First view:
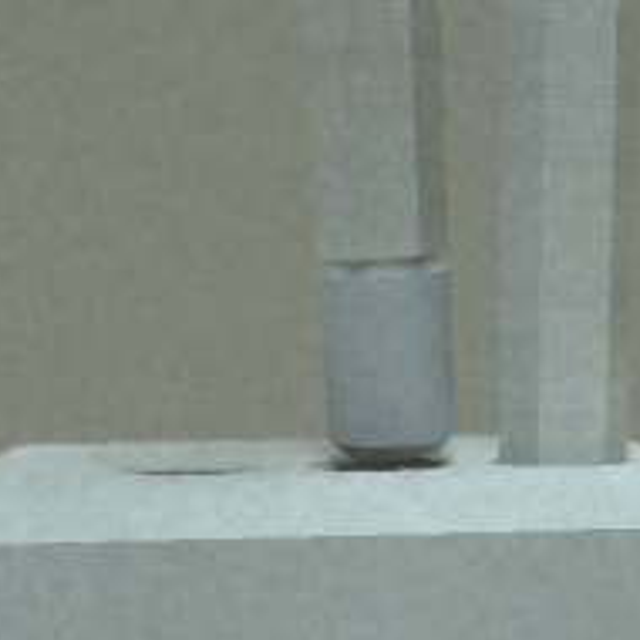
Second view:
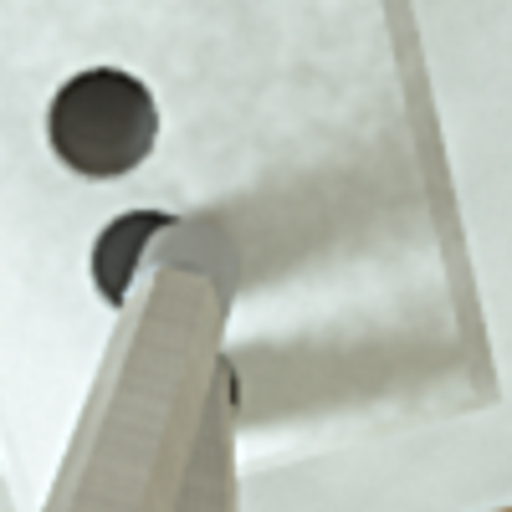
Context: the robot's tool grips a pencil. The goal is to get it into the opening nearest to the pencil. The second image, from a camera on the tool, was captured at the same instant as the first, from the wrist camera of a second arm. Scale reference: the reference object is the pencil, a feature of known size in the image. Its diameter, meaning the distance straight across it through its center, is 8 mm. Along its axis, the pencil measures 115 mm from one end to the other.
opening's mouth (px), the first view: [379, 464]
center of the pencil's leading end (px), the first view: [393, 450]
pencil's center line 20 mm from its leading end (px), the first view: [374, 93]
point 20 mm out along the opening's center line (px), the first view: [372, 98]
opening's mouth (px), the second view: [145, 264]
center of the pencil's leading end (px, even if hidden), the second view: [191, 265]
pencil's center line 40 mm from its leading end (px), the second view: [123, 464]
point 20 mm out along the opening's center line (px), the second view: [144, 356]
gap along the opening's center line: 0.5 mm
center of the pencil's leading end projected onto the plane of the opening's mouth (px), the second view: [191, 263]
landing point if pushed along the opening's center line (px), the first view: [393, 459]
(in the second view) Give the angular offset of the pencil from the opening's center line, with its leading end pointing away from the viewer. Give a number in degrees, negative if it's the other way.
1
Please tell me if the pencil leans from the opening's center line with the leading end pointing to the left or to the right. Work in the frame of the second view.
right
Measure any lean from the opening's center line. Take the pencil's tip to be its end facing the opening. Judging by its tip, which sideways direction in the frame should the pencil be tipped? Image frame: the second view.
Left
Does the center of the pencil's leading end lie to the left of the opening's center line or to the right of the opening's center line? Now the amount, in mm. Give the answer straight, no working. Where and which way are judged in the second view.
right, 3.6 mm
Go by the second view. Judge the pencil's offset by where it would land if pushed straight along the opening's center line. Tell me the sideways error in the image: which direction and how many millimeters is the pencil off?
Right, 3.6 mm
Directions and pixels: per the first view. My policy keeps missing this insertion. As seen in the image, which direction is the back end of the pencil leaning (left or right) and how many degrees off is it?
Left, 2 degrees
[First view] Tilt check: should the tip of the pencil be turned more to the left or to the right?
left
